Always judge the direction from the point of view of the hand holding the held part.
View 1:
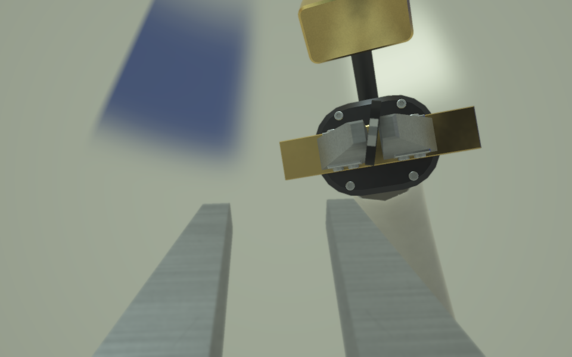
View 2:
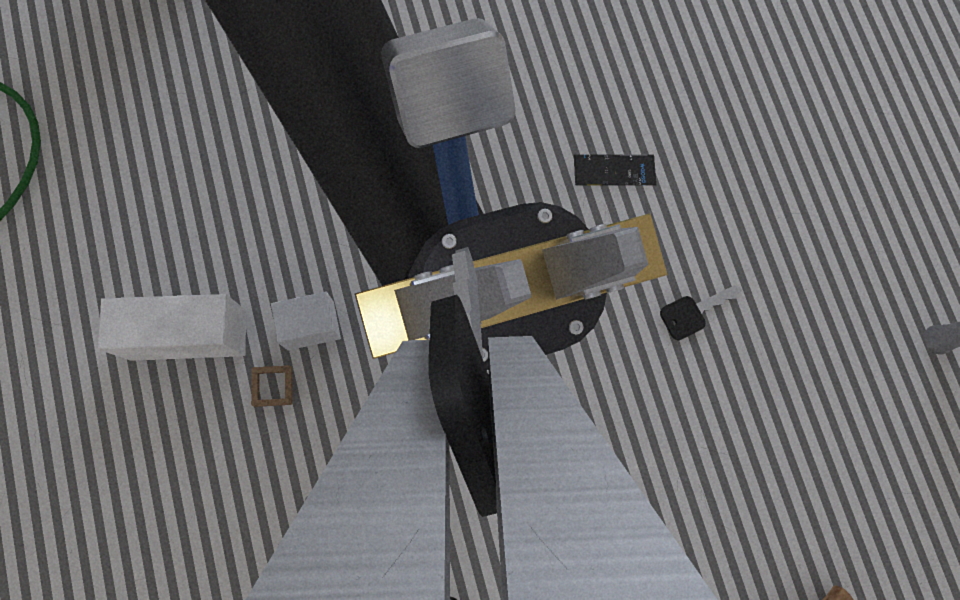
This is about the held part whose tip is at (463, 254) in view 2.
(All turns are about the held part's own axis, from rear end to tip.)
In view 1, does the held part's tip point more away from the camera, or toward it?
Toward
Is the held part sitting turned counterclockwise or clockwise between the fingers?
Counterclockwise
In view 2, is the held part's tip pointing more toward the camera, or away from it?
Away
